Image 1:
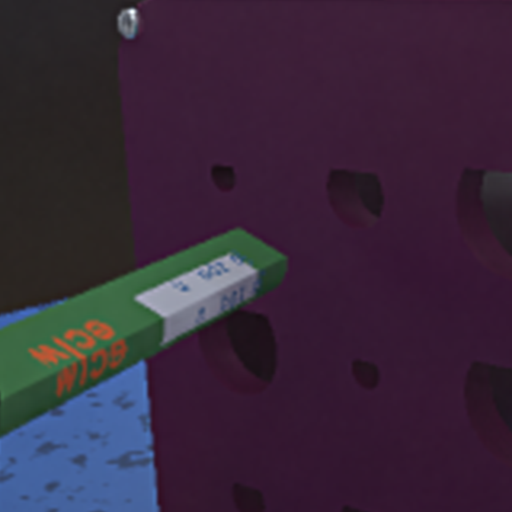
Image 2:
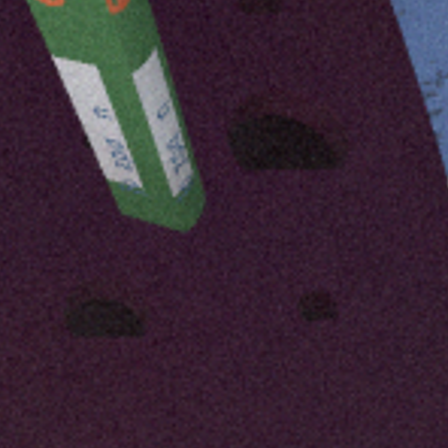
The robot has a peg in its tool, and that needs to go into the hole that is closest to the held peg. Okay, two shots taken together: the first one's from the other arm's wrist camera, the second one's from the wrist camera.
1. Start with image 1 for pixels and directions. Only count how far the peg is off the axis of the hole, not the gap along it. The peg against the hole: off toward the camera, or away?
away

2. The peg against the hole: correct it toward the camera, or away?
toward the camera

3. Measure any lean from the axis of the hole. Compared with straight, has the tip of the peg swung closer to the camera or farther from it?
farther

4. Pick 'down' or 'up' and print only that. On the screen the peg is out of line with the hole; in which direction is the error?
down

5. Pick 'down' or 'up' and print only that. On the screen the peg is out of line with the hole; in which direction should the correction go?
up

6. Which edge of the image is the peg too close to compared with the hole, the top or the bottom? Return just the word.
bottom

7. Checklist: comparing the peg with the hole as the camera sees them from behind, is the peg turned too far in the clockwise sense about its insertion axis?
Yes

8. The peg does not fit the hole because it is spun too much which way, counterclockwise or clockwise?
clockwise
